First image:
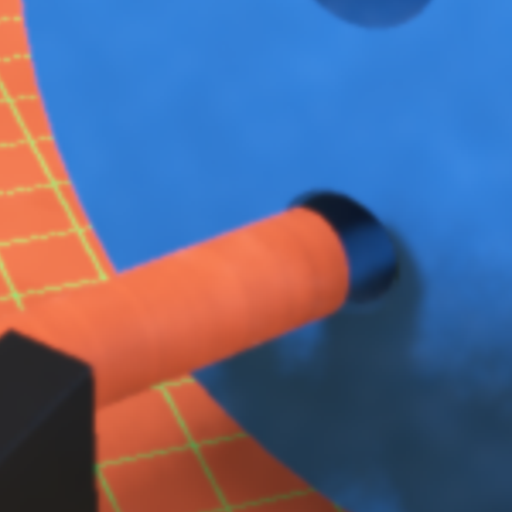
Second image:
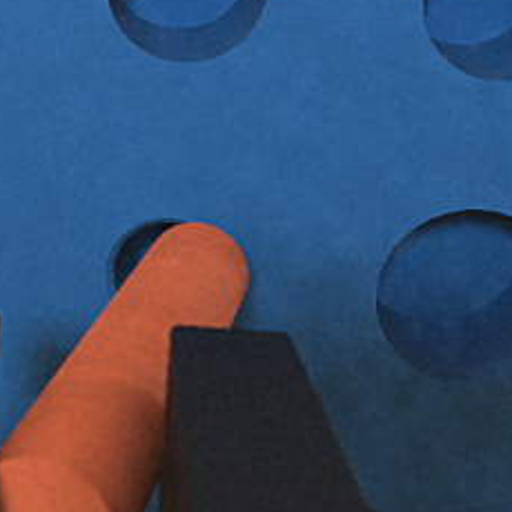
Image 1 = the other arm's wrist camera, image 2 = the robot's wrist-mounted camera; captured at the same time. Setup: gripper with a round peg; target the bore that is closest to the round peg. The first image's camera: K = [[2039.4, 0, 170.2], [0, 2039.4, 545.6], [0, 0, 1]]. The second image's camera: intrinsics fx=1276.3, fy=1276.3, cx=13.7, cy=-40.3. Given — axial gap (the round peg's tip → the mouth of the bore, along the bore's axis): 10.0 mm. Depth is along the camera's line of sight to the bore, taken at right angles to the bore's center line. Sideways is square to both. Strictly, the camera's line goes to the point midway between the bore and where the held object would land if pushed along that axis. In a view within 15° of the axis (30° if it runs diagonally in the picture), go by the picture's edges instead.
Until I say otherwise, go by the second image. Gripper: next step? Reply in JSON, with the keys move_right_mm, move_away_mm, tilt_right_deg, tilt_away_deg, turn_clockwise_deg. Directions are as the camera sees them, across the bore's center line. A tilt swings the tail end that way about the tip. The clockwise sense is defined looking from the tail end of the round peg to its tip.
{"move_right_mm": -3.4, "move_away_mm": 4.9, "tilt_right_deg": 13, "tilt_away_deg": 8, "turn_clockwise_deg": 0}
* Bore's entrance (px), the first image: x=338, y=252
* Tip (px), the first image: x=309, y=262
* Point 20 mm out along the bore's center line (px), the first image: x=230, y=345
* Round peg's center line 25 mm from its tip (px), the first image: x=114, y=339
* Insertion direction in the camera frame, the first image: [0.59, -0.55, 0.60]
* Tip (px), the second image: x=197, y=272
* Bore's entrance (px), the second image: x=167, y=276
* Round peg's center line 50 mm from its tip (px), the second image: x=70, y=484
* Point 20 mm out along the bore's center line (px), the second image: x=174, y=360
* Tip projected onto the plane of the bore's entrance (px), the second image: x=191, y=235
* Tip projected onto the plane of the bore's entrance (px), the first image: x=362, y=217
